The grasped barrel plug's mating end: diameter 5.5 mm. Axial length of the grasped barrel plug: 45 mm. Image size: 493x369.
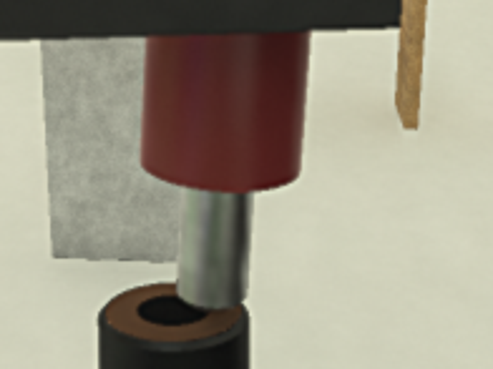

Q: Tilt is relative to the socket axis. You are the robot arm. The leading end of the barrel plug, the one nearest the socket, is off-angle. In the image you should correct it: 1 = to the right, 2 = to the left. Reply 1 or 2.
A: 1

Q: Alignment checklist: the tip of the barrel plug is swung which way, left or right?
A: left

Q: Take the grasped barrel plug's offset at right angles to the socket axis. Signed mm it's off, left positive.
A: -3 mm

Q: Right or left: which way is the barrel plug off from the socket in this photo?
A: It's off to the right.

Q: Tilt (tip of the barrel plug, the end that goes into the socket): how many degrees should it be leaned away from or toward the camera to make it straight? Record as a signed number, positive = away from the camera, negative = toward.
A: -4°
